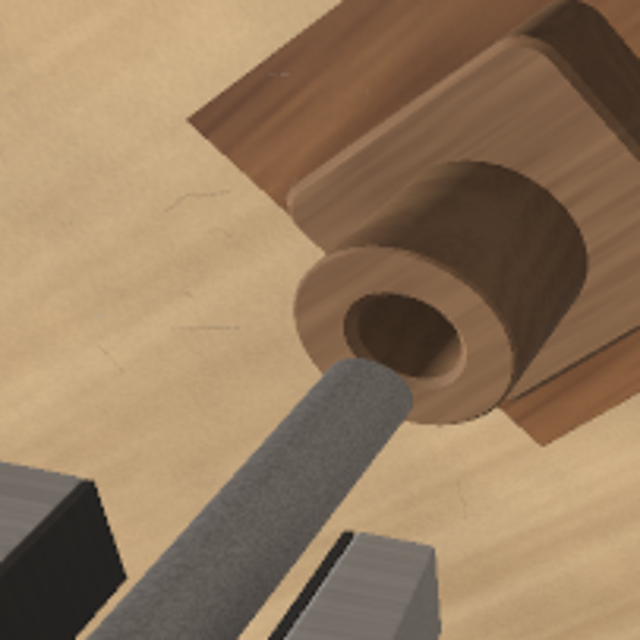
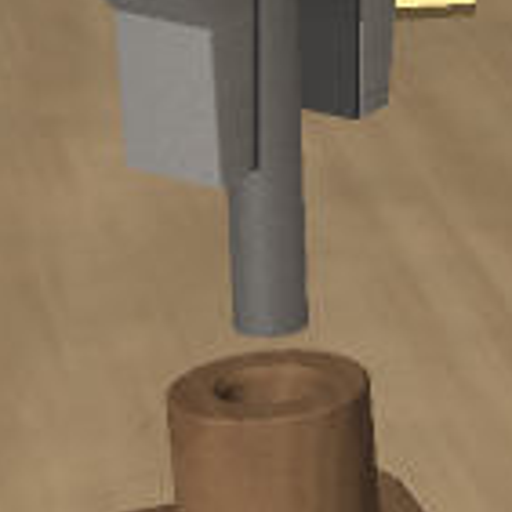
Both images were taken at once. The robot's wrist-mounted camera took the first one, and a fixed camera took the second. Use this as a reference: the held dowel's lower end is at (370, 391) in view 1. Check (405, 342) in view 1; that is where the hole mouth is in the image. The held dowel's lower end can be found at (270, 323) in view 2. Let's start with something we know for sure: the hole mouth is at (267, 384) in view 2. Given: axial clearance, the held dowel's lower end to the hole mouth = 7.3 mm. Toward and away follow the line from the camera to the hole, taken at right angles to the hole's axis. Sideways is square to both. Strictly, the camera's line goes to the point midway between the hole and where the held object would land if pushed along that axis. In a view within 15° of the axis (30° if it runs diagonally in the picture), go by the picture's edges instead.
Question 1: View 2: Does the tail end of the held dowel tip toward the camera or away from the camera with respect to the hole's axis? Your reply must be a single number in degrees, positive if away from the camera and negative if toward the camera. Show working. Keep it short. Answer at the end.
If it were straight, the held dowel would be seen about 71° from end-on
It's seen about 69° from end-on
Its tail end leans 71 - 69 = 2° toward the camera, so its tip points away from the camera
So: -2
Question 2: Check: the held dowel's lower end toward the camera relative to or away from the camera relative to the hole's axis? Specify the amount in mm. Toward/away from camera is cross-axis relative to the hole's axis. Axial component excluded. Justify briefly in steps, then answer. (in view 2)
View 2: tip at (270, 323), hole at (267, 384)
View 1: tip at (370, 391), hole at (405, 342)
Let g be the gap along the axis, d the offset away from view 2's camera, and s the offset to the right in view 2
s ≈ 0.9 mm
In view 2 it looks 6.6 mm out along the axis: 0.94 g + 0.35 d = 6.6
In view 1 it looks 5.8 mm out along the axis: 0.69 g - 0.66 d + 0.29 s = 5.8
Solving: g = 7.3 mm, d = -0.8 mm
So: 0.8 mm toward
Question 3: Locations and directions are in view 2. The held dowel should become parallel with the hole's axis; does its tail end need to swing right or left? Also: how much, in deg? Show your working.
Tip at (270, 323)
30 mm back along its center line: (260, 68)
If it were straight, that would be at (248, 67)
The difference has a component of 12.4 px right
At about 9.16 px/mm, that's 12.4 / 9.16 = 1.4 mm
Its tail end leans asin(1.4 / 30) = 3° that way, so its tip points left
So: 3° left
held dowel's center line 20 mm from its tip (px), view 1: (249, 536)
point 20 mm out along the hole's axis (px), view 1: (296, 463)
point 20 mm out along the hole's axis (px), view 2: (252, 215)
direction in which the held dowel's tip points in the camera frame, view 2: [0.00, 0.96, 0.26]
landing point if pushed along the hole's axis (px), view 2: (276, 385)
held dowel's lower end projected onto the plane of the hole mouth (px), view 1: (406, 350)
